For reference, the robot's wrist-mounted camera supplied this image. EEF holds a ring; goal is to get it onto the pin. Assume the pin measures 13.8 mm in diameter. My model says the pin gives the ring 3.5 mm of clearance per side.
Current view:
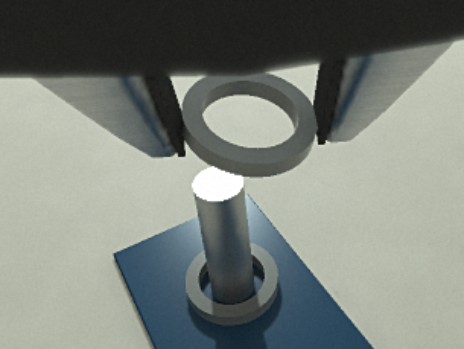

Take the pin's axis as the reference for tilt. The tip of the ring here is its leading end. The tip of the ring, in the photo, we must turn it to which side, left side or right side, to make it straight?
right
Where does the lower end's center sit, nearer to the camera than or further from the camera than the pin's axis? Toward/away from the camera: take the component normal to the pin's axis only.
nearer
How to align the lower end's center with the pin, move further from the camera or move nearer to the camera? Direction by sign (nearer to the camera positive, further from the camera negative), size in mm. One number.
-15.2
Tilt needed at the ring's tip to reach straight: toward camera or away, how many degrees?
Toward, 9°
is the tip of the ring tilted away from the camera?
yes
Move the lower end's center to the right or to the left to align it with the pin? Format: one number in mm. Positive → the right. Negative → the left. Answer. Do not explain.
-8.8
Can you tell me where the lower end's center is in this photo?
(247, 126)
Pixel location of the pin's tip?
(218, 182)
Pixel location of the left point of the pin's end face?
(192, 186)
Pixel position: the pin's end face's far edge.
(216, 166)
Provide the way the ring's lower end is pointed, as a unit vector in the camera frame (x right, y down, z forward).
[-0.14, 0.72, 0.68]
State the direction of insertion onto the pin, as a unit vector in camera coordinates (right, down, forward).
[0.07, 0.81, 0.58]
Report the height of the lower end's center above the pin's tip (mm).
28.8
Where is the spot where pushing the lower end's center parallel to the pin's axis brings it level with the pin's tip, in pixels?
(256, 219)
